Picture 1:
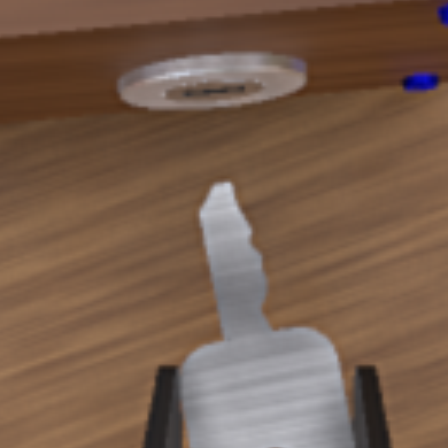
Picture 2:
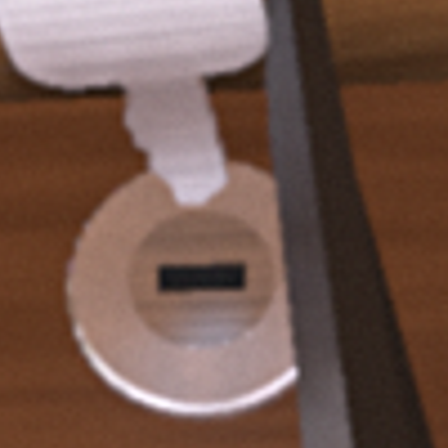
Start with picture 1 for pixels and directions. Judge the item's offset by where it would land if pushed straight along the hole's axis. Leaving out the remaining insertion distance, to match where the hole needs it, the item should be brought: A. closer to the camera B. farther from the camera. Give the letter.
A
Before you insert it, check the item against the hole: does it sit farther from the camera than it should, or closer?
Farther
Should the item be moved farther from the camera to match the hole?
No
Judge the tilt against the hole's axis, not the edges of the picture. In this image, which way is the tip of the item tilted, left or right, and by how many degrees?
Left, 5.6 degrees
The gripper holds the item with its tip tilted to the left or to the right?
The tip is tilted to the left.
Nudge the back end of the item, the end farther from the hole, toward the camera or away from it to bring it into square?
Toward the camera
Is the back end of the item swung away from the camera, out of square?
Yes
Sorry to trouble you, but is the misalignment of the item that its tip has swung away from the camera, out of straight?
No
